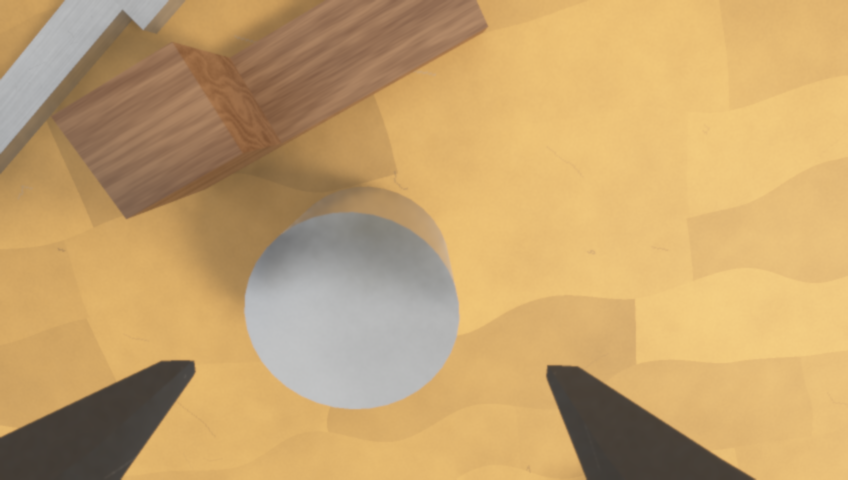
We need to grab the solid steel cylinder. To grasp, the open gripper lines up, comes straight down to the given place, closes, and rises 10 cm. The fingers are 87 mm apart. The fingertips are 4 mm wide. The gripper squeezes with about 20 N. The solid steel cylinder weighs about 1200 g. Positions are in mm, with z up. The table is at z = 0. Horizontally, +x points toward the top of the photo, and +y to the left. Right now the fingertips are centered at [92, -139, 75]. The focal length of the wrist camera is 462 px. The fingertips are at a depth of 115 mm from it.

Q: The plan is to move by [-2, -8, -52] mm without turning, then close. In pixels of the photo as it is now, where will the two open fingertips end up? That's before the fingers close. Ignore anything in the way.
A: [286, 292] and [528, 295]

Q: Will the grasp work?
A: No

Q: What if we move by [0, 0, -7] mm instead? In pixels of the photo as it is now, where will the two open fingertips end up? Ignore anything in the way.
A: [207, 351] and [539, 356]

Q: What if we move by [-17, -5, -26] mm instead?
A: [258, 371] and [537, 374]

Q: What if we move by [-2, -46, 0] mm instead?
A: [380, 370] and [726, 374]

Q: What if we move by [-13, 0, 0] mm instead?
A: [201, 410] and [542, 414]

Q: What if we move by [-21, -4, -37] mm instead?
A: [266, 364] and [524, 367]

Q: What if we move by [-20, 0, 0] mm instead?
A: [205, 436] and [540, 439]

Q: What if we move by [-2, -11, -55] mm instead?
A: [296, 290] and [534, 293]

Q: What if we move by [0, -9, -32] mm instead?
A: [270, 311] and [547, 316]
